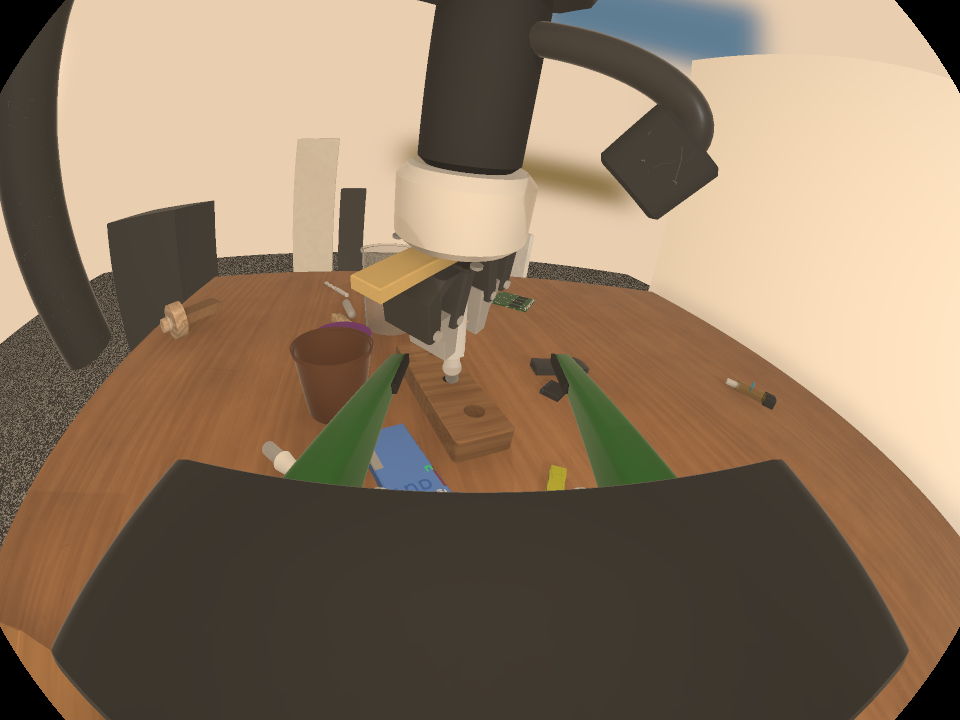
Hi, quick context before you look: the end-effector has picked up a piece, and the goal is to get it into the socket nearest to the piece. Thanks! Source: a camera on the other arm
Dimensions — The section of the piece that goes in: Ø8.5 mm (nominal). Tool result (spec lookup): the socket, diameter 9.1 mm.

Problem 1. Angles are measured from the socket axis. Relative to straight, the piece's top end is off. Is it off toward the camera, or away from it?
toward

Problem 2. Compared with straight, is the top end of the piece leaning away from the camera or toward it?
Toward

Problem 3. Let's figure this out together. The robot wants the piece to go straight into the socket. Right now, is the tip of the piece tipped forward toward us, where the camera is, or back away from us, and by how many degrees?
Back away from us, 30 degrees.

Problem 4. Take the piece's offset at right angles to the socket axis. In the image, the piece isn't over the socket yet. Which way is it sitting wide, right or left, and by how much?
Right, 1.2 mm

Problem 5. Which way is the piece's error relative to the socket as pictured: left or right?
Right

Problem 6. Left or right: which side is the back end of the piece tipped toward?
Left

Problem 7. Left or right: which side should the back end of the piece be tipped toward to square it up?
Right

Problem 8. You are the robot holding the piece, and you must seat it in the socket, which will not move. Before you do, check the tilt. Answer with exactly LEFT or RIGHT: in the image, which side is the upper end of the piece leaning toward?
LEFT

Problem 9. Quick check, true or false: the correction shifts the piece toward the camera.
False

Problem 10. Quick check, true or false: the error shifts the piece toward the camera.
True

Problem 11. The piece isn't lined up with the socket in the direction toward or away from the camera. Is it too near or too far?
Too near
